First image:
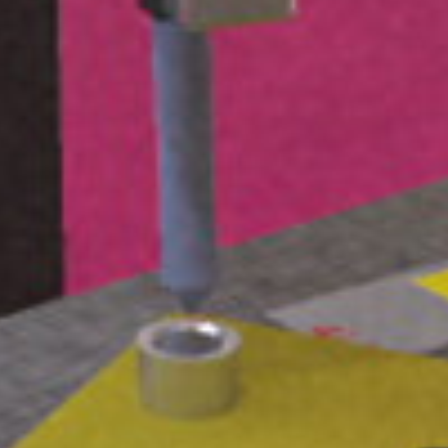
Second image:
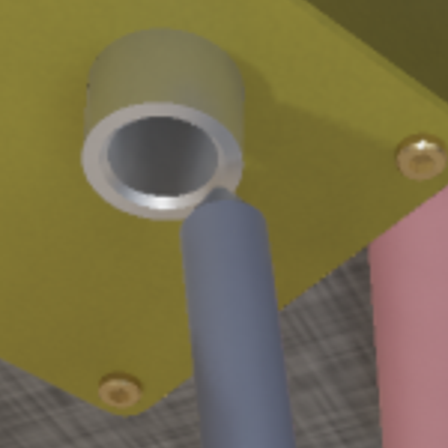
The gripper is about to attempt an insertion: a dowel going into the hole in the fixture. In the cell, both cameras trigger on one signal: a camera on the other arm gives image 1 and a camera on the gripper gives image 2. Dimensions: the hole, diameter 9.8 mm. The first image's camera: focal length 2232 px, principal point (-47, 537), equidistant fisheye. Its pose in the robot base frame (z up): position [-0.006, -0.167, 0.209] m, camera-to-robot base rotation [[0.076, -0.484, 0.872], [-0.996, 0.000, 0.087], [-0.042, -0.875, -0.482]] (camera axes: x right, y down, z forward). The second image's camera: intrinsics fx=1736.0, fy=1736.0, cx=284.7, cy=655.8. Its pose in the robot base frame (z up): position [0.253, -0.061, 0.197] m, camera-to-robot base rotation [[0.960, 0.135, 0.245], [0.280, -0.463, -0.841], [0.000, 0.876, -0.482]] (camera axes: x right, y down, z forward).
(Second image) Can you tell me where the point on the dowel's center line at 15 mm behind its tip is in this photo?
(234, 323)

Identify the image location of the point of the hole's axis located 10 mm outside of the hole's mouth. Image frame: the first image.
(188, 271)

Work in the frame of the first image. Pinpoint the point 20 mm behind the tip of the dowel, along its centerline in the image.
(186, 174)

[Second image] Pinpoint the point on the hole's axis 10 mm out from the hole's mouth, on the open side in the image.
(158, 250)

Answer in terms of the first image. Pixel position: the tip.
(191, 313)

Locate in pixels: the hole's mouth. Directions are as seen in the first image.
(188, 339)

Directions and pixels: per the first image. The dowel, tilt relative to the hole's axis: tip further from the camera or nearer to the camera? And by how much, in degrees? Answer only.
5.6 degrees nearer

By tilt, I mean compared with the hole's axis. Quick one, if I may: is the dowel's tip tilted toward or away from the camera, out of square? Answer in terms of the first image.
Toward

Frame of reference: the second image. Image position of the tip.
(219, 192)

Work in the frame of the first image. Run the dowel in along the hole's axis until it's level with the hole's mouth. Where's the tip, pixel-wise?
(191, 323)

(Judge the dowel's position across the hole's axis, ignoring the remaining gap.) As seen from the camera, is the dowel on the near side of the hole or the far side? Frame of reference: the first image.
far

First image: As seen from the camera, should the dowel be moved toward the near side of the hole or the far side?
near

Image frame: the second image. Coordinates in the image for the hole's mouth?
(162, 163)

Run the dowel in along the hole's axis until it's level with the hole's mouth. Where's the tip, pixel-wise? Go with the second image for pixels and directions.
(219, 179)

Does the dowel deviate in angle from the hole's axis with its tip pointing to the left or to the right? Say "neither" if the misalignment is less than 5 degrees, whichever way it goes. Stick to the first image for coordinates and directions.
neither

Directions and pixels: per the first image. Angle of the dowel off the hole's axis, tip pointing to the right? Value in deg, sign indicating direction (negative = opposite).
2.0

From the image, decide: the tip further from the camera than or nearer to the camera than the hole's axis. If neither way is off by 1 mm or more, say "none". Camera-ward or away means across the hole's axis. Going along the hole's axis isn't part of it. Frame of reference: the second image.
Further

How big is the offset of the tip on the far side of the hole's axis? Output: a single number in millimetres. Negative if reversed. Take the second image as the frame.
2
